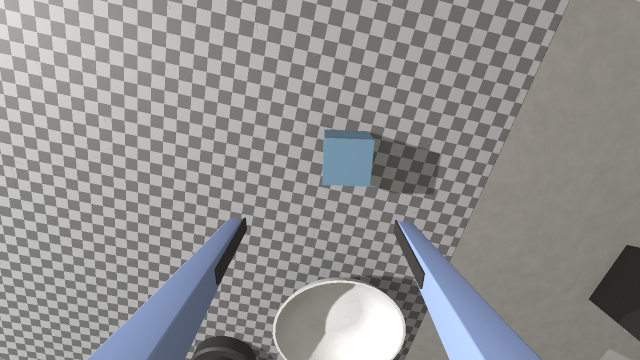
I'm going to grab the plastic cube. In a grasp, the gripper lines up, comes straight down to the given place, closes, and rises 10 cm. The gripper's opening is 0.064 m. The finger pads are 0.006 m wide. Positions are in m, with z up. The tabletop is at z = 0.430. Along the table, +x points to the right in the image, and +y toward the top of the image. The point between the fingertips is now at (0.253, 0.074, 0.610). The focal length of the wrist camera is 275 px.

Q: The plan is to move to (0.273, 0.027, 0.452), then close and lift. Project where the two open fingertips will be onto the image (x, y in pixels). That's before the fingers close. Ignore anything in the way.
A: (309, 188) and (371, 190)

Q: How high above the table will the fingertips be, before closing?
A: 0.022 m

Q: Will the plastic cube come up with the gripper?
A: No
